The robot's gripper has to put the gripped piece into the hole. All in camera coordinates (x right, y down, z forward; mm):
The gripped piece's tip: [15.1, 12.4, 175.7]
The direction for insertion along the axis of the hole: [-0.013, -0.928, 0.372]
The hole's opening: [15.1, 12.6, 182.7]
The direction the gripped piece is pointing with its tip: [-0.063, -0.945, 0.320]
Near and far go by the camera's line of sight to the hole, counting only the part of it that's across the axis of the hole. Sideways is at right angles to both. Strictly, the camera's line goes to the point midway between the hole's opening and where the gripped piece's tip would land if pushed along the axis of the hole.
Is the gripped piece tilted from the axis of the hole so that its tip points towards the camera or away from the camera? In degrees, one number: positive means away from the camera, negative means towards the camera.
-3
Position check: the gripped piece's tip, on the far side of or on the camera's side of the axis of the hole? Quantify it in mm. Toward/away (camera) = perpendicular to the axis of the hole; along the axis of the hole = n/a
camera's side, 6.5 mm
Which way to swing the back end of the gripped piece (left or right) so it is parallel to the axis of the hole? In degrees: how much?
left, 3 deg
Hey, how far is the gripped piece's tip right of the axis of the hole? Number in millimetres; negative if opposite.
0.6
